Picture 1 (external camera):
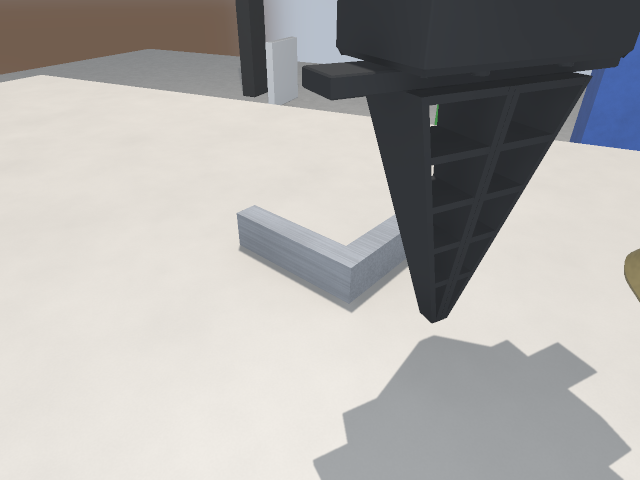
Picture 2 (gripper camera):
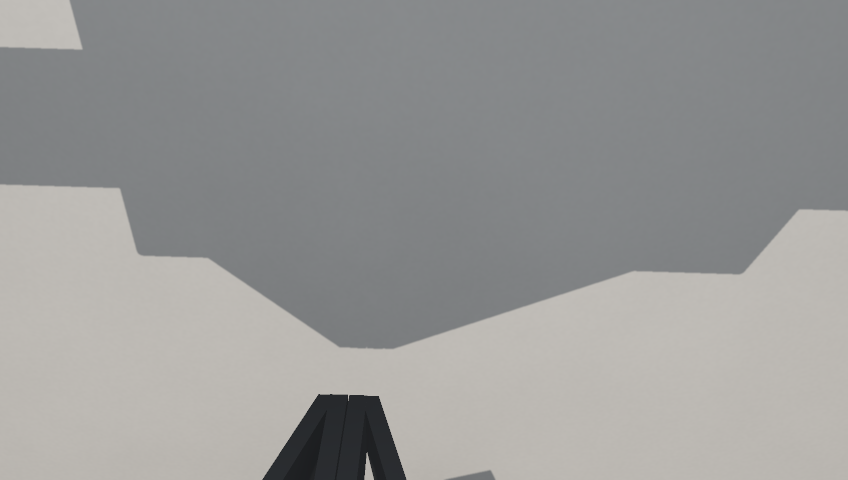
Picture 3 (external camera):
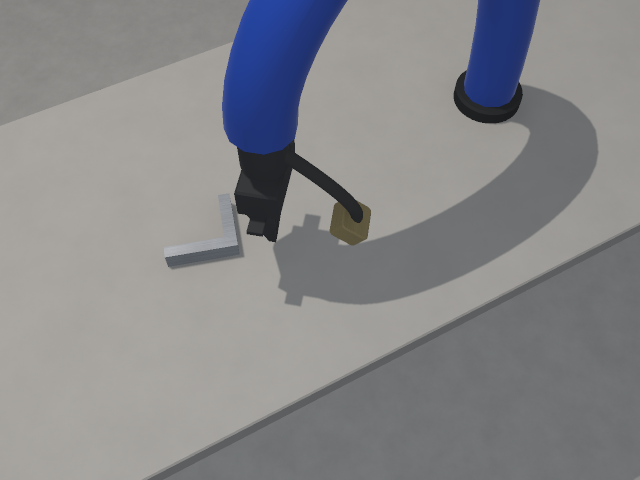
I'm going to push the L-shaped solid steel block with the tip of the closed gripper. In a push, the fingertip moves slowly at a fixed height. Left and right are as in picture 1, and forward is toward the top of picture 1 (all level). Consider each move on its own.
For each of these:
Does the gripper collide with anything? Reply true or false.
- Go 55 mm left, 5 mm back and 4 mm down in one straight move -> false
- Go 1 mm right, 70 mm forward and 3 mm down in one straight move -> true
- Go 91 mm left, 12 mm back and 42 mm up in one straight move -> false
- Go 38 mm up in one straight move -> false
